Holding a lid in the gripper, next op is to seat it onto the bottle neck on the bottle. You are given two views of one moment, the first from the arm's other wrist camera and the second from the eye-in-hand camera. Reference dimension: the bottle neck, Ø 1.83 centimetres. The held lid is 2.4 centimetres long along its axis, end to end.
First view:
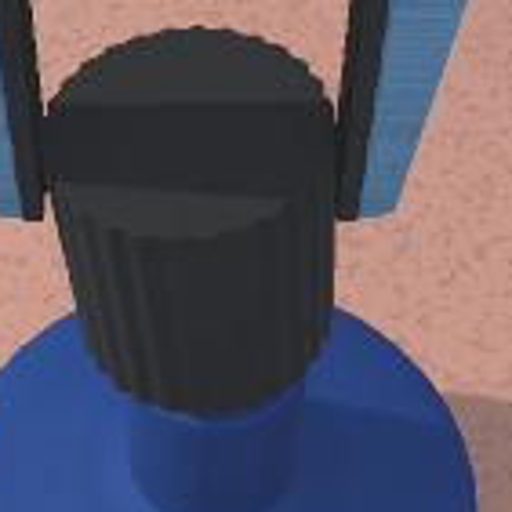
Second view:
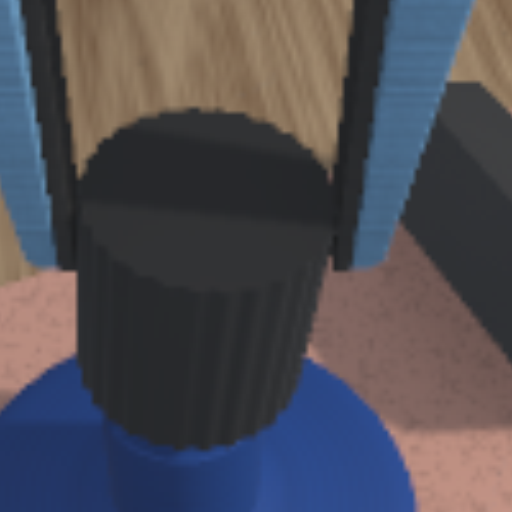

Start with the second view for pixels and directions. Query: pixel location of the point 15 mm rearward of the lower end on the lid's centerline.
[200, 261]
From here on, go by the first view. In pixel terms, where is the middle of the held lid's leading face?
[206, 308]
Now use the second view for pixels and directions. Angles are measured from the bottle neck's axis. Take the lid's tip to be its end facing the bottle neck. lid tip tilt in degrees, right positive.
-4.6
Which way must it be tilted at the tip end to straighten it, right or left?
right
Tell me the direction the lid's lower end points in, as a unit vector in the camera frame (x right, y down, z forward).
[-0.08, 0.64, 0.76]
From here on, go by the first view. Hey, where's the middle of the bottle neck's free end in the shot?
[215, 345]
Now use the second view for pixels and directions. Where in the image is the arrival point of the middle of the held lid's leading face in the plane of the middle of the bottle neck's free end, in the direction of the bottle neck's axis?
[190, 389]
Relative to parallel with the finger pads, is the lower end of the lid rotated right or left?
Left
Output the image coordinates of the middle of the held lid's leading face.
[190, 356]
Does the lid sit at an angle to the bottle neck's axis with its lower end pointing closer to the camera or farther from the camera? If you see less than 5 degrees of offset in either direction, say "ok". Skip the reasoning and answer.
ok
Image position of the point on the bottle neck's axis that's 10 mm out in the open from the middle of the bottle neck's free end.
[181, 333]
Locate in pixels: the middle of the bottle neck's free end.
[182, 390]
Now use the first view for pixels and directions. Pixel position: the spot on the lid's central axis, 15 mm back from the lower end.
[194, 201]
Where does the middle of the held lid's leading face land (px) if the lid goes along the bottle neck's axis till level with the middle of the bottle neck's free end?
[206, 346]
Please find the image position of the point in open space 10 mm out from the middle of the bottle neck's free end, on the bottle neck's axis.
[216, 280]
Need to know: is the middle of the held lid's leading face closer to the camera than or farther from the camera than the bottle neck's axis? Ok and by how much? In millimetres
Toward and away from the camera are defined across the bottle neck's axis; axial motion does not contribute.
0.1 mm closer
